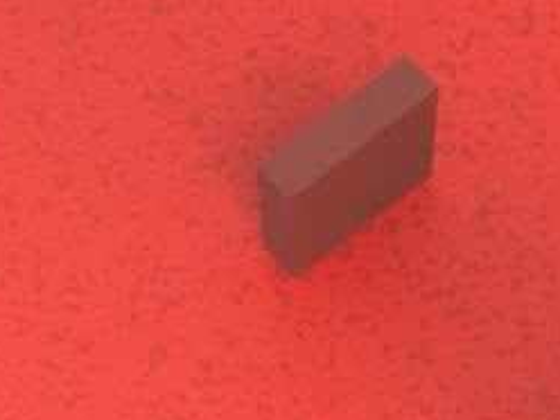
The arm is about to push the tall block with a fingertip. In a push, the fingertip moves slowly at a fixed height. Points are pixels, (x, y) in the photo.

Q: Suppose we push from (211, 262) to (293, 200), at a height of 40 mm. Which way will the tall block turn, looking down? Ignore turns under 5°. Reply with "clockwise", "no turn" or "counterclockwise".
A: no turn
